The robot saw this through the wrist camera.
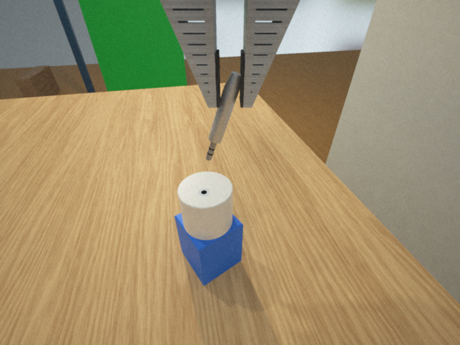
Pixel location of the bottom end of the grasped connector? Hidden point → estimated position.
(208, 159)
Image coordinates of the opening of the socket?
(204, 192)
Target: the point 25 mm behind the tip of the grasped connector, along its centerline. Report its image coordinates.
(220, 122)
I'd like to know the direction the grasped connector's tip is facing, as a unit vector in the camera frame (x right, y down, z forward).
[-0.31, 0.75, 0.58]
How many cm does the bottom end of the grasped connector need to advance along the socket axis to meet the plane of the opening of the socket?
2.57 cm
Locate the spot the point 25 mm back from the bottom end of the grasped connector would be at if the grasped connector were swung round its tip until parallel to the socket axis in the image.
(205, 119)
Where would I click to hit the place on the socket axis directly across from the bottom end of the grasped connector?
(201, 159)
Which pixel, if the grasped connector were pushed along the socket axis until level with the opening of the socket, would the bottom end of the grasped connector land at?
(210, 191)
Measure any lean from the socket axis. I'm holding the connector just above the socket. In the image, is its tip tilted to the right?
No
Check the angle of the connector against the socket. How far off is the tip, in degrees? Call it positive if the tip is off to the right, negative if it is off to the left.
-18°
